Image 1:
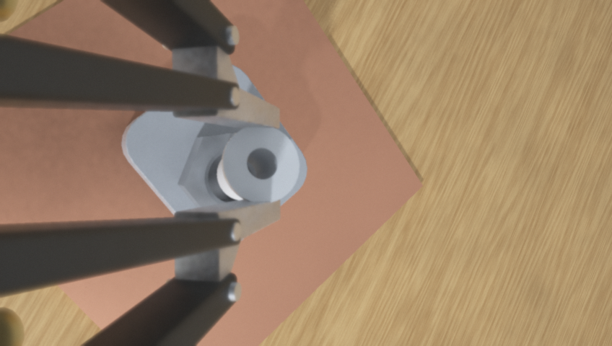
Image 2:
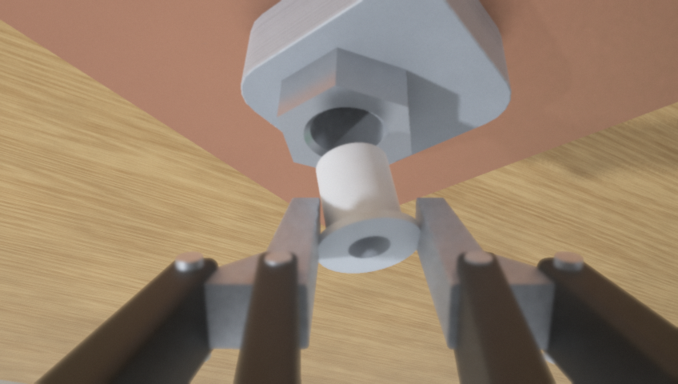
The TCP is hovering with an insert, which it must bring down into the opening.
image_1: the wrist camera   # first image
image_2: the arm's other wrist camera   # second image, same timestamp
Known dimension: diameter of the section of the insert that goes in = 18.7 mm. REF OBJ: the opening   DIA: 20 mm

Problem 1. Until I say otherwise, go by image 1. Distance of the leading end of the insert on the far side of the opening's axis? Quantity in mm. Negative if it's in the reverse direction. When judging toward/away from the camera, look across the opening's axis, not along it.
-0.3

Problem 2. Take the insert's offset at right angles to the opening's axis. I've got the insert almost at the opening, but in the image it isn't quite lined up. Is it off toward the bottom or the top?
top

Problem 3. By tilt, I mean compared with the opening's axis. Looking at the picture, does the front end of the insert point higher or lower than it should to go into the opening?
lower

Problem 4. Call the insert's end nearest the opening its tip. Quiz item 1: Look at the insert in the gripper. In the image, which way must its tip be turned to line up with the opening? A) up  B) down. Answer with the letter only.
A

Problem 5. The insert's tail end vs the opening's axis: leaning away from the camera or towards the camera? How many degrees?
towards, 4°

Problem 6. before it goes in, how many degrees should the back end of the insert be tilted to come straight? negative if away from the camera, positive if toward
-4°
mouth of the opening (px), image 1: (235, 177)
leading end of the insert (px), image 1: (242, 174)
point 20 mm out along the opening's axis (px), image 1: (251, 180)
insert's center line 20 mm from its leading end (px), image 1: (258, 165)
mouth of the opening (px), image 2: (346, 136)
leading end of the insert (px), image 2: (351, 166)
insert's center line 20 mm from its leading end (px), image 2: (366, 232)
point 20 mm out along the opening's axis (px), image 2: (344, 199)
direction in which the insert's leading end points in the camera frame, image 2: [-0.16, -0.81, 0.57]
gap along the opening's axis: 9.9 mm
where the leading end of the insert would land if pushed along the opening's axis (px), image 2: (352, 136)
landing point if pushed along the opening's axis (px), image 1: (235, 173)
